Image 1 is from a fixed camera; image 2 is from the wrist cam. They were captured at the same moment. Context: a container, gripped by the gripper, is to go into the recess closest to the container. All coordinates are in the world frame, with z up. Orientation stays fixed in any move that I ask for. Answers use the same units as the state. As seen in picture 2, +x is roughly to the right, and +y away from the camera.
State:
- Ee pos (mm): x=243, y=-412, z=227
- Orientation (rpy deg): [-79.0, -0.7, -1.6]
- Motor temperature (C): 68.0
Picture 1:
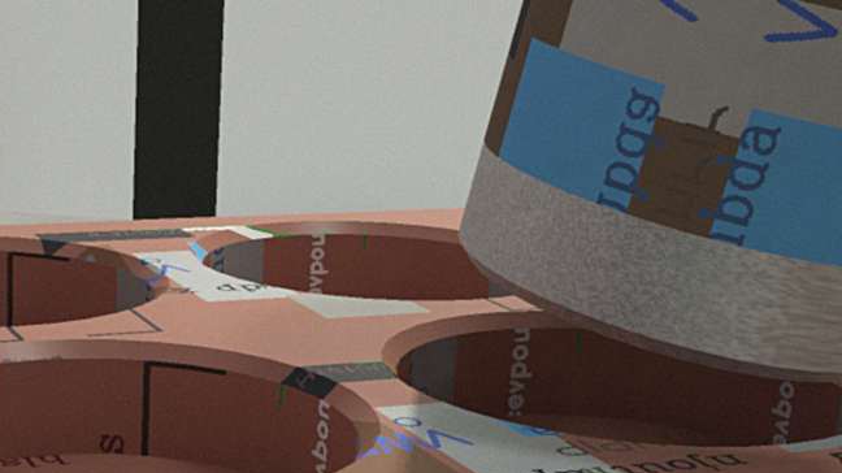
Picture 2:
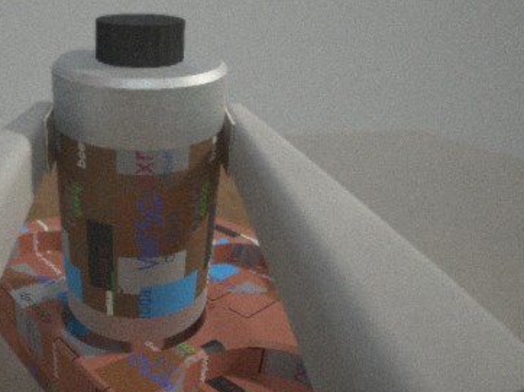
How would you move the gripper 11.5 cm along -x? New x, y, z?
x=128, y=-412, z=227
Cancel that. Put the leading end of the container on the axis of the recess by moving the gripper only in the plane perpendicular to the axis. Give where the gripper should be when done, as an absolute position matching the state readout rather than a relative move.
x=241, y=-408, z=227
